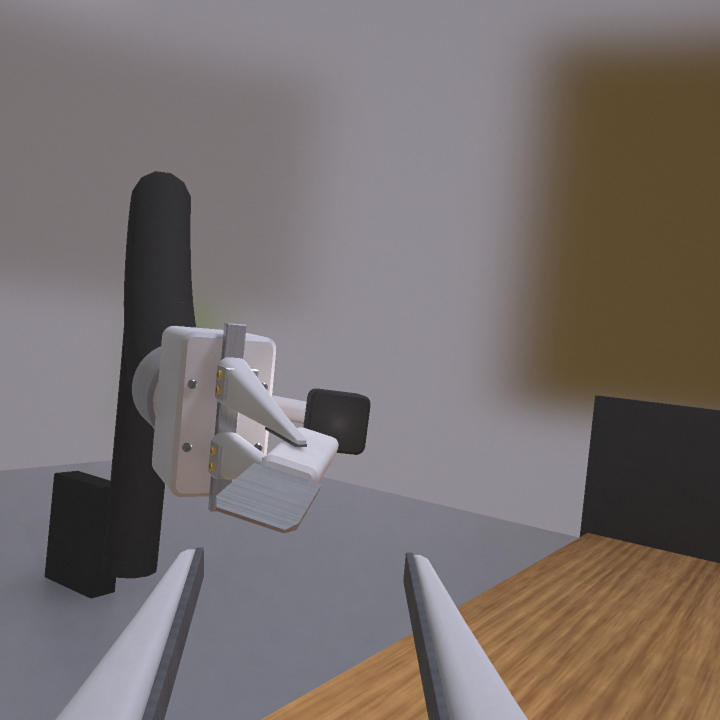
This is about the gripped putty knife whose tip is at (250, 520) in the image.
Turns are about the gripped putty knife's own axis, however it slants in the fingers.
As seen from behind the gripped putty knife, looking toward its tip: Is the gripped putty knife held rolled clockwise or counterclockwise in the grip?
counterclockwise
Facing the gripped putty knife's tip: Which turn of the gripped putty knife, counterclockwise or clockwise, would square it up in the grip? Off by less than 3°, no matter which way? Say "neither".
counterclockwise
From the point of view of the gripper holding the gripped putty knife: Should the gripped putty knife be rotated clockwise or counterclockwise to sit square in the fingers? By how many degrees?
12° clockwise
